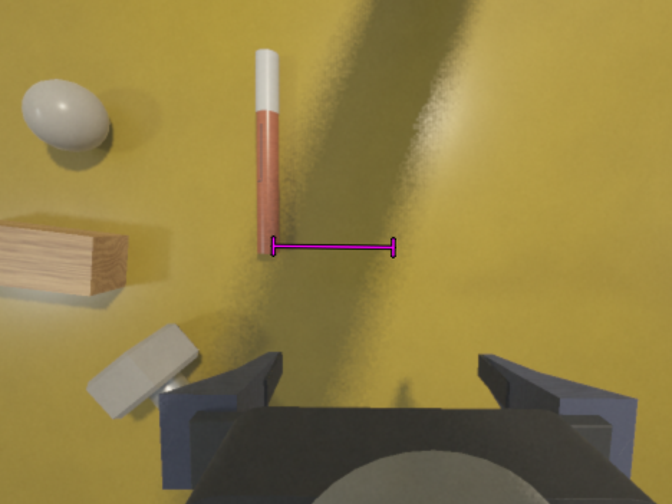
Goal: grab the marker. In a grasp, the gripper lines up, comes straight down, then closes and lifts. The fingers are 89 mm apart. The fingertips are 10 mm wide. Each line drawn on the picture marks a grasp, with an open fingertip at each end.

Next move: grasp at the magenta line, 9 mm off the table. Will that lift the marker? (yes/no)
no
